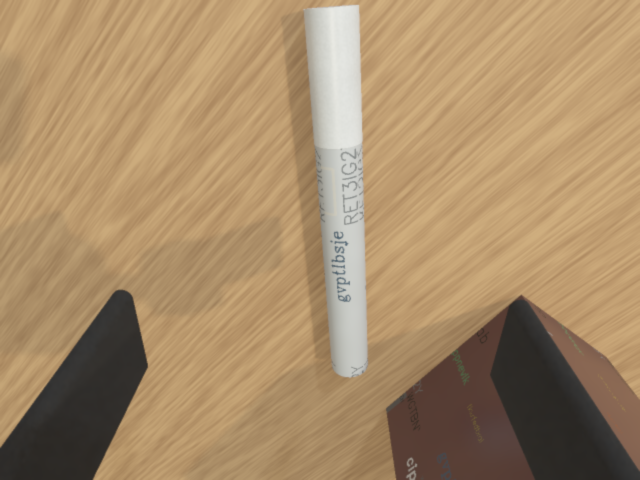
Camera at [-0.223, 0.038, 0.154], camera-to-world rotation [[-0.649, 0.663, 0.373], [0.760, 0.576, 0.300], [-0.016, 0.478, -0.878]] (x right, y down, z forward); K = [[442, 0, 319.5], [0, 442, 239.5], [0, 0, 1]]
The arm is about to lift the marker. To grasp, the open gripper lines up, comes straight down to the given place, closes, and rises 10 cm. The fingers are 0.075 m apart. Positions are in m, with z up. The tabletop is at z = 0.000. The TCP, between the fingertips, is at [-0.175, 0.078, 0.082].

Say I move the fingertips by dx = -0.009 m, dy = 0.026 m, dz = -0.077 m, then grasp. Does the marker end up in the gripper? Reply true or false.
true

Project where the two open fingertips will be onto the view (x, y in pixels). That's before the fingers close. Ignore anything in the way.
[291, 217] and [492, 222]

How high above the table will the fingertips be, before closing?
0.005 m
